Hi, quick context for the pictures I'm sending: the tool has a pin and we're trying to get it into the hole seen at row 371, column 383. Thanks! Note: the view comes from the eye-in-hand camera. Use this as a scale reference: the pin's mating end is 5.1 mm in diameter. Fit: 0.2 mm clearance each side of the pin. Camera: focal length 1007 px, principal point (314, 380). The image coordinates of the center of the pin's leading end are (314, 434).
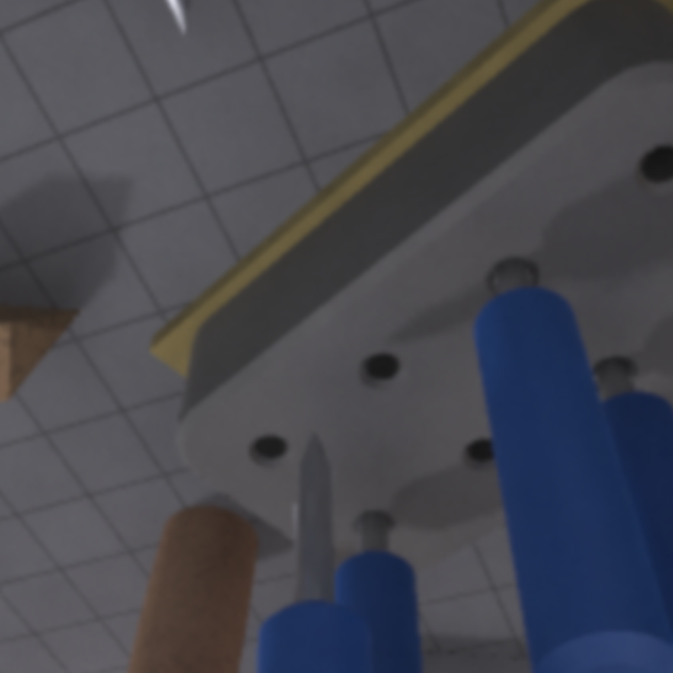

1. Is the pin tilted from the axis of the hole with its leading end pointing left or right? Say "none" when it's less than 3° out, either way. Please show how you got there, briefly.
Leading end at (314, 434)
30 mm back along its center line: (314, 607)
If it were straight, that would be at (310, 603)
The difference has a component of 3.5 px right
At about 8.19 px/mm, that's 3.5 / 8.19 = 0.4 mm
Its back end leans asin(0.4 / 30) = 1° that way, so its leading end points left
Final answer: none
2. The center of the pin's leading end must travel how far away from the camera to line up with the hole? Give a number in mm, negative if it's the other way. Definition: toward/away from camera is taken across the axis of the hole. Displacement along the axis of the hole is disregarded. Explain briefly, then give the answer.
Leading end at (314, 434), hole at (383, 371)
Gap along the axis ≈ 13.0 mm
Pushed straight in, it lands at (315, 376)
Its miss has a component of 3.8 px farther from the camera
Scale that way ≈ 4.99 px/mm
Offset = 3.8 / 4.99 = 0.8 mm
Final answer: -0.8
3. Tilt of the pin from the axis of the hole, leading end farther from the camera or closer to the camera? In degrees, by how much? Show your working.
If it were straight, the pin would be seen about 43° from end-on
It's seen about 45° from end-on
Its back end leans 45 - 43 = 2° farther from the camera, so its leading end points closer to the camera
Final answer: 2° closer
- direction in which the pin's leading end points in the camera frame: [0.00, -0.67, 0.74]
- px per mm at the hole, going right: 6.5
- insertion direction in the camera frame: [0.02, -0.65, 0.76]
